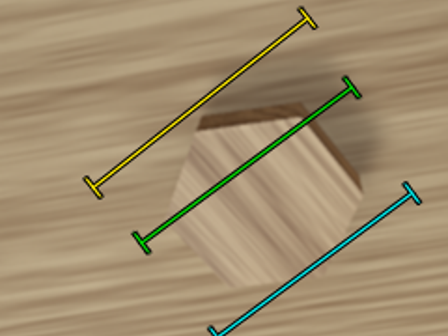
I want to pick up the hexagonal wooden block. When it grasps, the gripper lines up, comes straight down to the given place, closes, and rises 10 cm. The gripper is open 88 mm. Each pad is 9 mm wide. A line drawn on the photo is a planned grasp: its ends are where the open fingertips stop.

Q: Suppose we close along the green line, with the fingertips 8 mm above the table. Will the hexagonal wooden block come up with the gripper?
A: Yes.
